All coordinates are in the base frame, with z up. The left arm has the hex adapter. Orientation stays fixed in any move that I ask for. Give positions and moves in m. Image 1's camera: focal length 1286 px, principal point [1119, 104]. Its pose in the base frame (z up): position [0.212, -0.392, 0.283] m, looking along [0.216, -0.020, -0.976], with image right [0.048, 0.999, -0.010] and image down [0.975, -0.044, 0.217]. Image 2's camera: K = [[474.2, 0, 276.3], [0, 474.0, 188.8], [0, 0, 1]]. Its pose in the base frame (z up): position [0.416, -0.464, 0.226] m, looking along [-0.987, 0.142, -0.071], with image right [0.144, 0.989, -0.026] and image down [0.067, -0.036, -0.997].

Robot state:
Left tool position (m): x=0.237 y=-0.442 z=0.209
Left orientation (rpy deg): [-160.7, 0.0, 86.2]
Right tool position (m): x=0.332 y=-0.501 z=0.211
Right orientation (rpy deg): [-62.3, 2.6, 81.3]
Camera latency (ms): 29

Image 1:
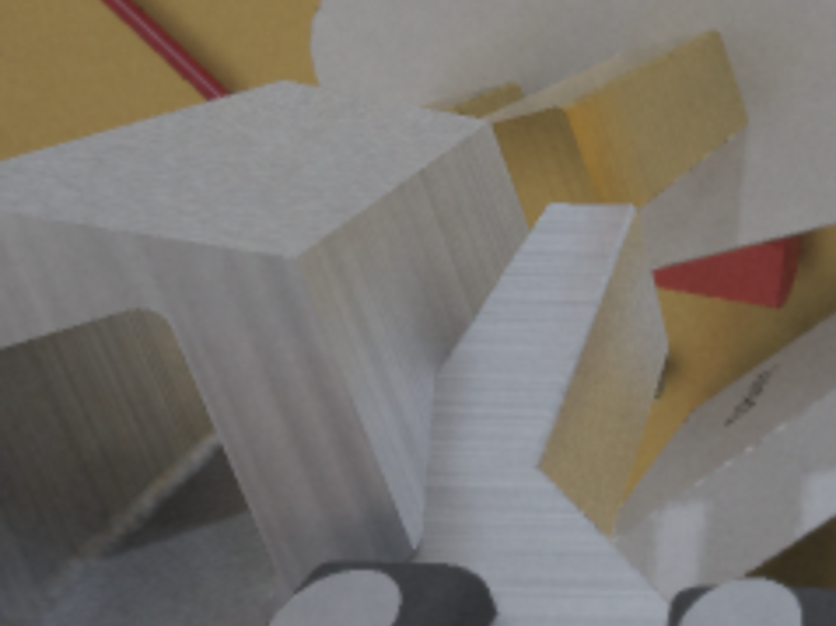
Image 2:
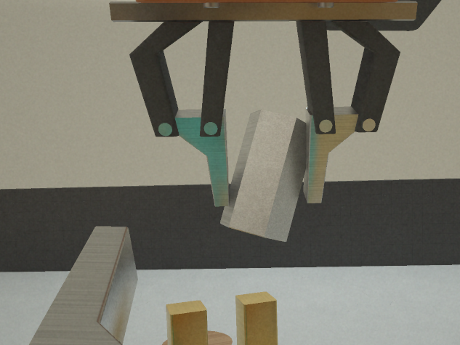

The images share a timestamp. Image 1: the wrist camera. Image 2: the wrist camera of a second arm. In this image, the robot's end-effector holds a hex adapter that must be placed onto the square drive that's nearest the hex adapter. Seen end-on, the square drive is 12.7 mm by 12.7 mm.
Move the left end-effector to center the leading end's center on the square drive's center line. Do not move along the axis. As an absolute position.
x=0.239 y=-0.442 z=0.209
